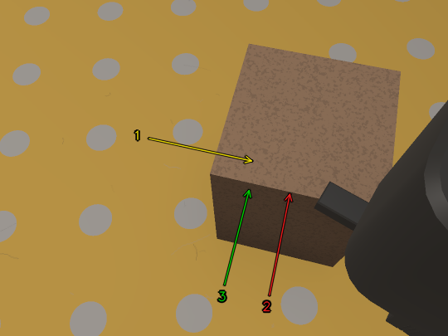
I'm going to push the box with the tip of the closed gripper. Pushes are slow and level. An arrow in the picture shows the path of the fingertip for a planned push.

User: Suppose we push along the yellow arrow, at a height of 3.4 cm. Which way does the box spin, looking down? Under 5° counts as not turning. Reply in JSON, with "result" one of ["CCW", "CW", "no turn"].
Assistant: {"result": "no turn"}
